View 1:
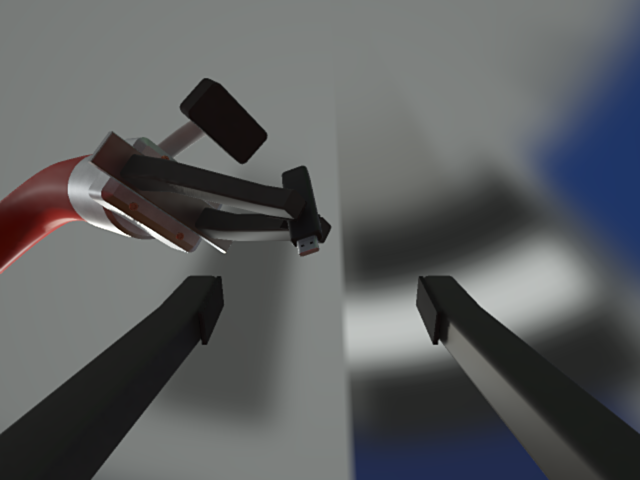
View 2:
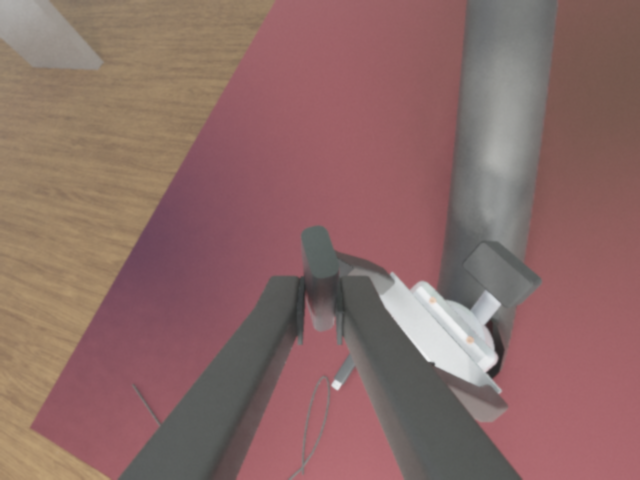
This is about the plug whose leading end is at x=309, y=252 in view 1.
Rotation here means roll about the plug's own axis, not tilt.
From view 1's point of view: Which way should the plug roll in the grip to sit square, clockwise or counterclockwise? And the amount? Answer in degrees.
16 deg counterclockwise

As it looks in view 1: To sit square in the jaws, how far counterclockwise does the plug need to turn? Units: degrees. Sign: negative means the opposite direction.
16
